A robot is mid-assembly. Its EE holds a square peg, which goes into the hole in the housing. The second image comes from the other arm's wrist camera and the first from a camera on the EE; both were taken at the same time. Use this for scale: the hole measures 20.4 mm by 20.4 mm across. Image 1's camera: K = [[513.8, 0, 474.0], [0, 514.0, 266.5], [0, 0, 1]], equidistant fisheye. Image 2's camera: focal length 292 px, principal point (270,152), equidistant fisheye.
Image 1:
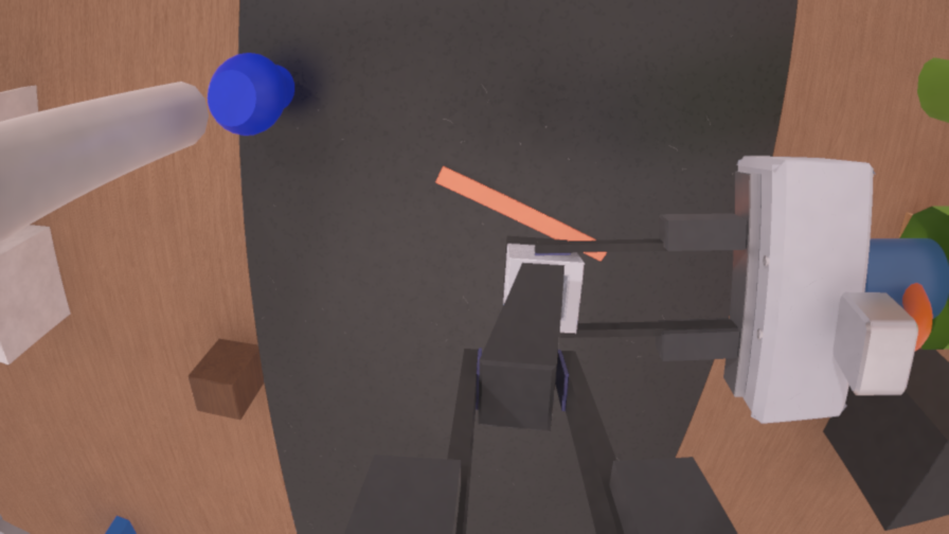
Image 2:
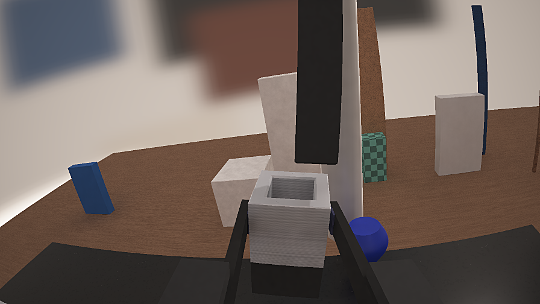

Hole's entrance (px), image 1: (543,296)
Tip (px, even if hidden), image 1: (542,283)
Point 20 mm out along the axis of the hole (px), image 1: (548,311)
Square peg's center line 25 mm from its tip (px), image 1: (538,301)
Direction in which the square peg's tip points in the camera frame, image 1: [0.19, -0.23, 0.95]
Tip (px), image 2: (315,159)
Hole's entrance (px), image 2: (292,186)
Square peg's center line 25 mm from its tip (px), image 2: (317,102)
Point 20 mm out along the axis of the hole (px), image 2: (293,144)
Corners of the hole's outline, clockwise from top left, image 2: (272,176), (314,178), (314,199), (266,196)
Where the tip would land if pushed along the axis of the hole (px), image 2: (313,185)
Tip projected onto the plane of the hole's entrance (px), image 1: (539,275)
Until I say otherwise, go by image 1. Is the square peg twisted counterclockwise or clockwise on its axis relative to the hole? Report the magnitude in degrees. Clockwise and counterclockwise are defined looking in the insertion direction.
Counterclockwise, 2 degrees
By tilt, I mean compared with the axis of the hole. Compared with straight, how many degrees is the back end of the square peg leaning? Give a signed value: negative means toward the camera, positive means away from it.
-3°
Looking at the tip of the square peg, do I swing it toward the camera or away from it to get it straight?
Toward
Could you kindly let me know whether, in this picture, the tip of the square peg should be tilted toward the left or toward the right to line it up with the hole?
The tip should be tilted toward the left.
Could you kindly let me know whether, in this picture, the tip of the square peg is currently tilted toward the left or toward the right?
The tip is tilted toward the right.
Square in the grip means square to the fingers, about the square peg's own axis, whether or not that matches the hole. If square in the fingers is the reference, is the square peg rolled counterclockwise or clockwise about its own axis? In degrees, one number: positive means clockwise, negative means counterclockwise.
0
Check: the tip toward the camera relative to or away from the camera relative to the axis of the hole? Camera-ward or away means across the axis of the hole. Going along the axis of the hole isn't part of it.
Toward
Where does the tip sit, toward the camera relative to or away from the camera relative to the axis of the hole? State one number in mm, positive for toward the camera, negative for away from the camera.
9.9
